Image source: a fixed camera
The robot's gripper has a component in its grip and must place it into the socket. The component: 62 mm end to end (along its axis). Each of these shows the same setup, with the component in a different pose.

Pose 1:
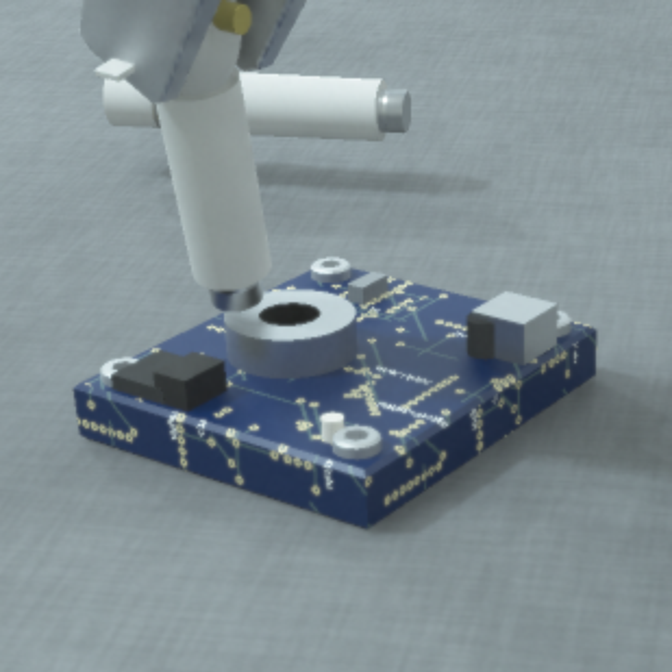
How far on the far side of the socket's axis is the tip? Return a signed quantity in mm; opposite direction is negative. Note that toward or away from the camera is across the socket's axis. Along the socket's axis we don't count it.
2.9
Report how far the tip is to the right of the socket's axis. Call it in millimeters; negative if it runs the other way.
-7.7
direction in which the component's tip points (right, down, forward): [0.06, 0.72, 0.69]

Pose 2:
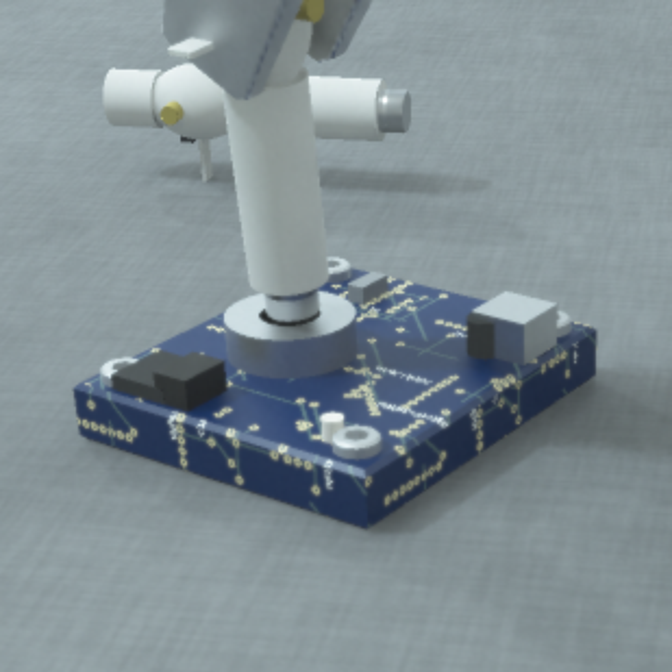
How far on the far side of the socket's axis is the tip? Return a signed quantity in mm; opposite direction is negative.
-2.0
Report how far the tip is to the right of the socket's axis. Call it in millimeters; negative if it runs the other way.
0.6
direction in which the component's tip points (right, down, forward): [0.05, 0.81, 0.59]

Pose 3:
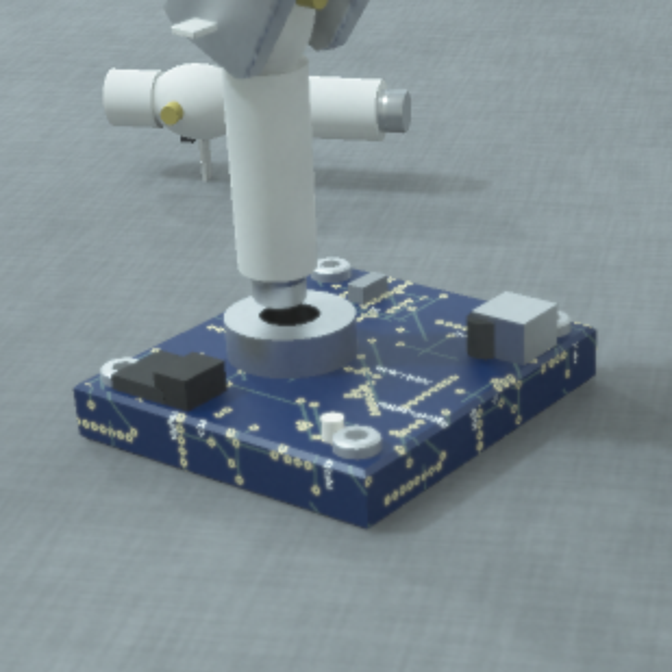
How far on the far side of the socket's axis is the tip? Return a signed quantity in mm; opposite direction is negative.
-0.4
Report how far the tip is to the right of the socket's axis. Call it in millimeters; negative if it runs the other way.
-1.3
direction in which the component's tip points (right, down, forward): [-0.01, 0.82, 0.58]
